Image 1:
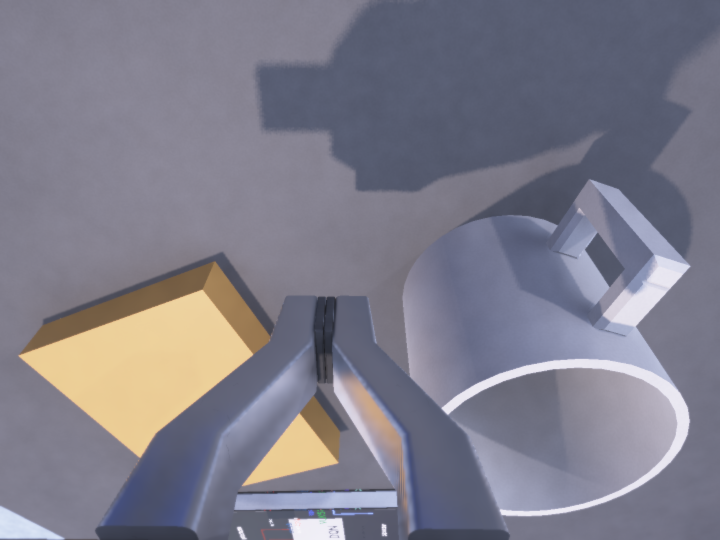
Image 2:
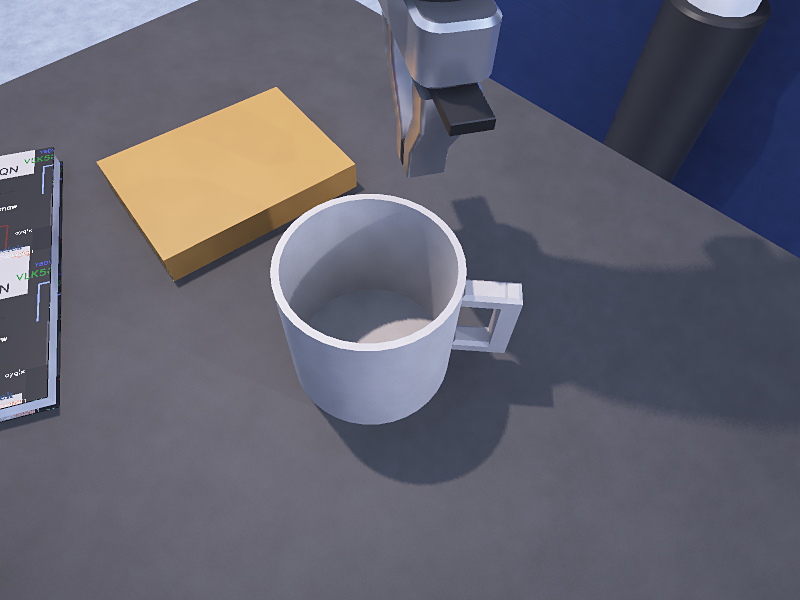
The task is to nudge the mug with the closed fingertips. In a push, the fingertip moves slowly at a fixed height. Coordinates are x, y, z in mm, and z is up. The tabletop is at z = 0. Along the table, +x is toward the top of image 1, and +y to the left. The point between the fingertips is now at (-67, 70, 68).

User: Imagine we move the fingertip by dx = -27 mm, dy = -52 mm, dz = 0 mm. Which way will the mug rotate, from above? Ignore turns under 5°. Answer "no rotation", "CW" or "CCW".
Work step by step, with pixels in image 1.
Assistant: The push goes from (328, 323) to (487, 385).
In image 1, it goes mostly right.
The center of mass is at (519, 337). Projected to the push's height, it's at (546, 408).
The push's line passes through the center of mass.
Pushing right, through the center of mass, slides it with almost no turn.
Answer: no rotation

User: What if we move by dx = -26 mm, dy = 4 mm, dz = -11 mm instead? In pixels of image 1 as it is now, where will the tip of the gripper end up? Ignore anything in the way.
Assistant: (321, 356)

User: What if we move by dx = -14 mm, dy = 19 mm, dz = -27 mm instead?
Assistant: (281, 302)

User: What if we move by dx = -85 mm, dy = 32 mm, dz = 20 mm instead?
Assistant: (246, 529)

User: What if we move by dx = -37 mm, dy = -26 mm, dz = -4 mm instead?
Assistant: (406, 395)
